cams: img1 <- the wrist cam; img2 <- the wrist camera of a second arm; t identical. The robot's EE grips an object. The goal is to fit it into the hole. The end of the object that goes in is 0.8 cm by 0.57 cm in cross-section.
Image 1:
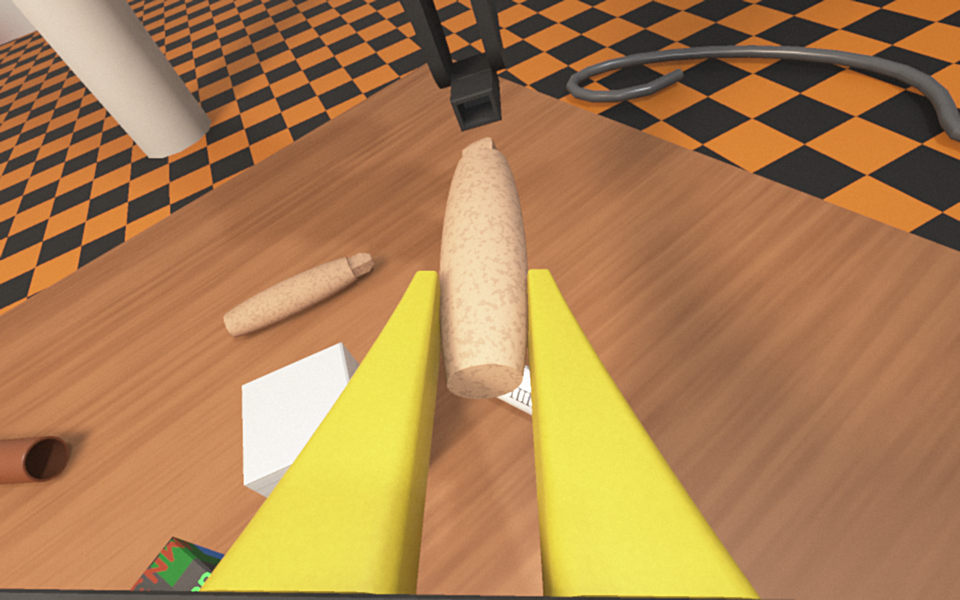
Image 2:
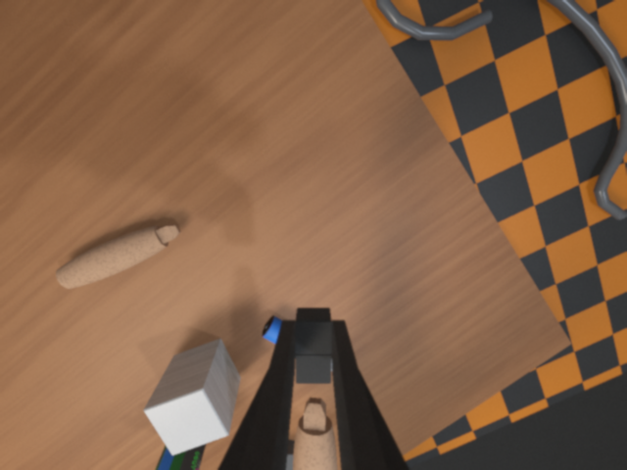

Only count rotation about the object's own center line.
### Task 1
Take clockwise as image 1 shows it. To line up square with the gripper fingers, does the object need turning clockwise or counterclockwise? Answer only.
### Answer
clockwise
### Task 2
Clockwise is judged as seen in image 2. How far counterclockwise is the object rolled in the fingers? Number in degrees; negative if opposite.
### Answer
-23
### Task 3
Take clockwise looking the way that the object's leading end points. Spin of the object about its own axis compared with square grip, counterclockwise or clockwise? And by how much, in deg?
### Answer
23° counterclockwise
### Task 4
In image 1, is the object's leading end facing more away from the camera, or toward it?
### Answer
away
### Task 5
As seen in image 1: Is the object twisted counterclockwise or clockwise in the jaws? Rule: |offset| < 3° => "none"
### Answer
counterclockwise
